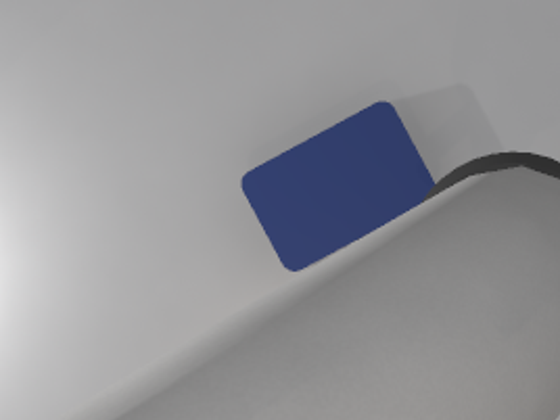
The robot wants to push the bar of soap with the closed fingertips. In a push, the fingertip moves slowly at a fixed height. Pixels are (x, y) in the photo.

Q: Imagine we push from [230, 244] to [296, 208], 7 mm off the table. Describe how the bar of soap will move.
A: It slides along with almost no turn.

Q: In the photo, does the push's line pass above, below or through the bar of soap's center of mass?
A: Through it

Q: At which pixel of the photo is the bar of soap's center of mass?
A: [340, 185]
